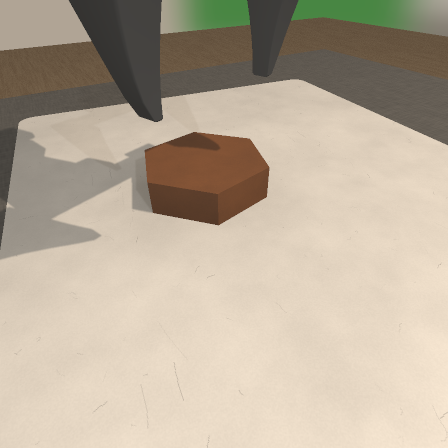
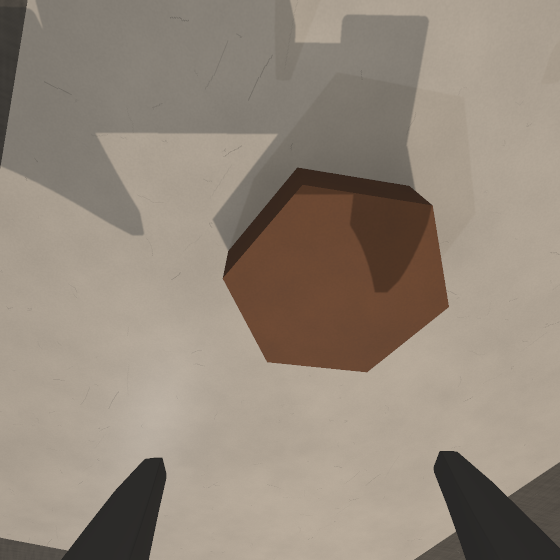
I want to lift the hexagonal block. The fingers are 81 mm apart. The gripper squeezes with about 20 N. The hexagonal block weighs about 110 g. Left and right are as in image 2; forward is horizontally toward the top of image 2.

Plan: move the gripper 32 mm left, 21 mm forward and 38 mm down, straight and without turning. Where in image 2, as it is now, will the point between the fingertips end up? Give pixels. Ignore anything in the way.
[205, 328]

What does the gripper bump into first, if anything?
Nothing

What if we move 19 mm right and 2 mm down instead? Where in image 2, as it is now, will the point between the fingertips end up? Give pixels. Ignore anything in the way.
[363, 453]

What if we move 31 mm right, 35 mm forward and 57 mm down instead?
[371, 265]

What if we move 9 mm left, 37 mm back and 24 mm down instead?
[272, 463]

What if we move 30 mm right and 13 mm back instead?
[396, 484]

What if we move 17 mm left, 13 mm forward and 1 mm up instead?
[242, 440]

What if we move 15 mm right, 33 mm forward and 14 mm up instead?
[379, 430]
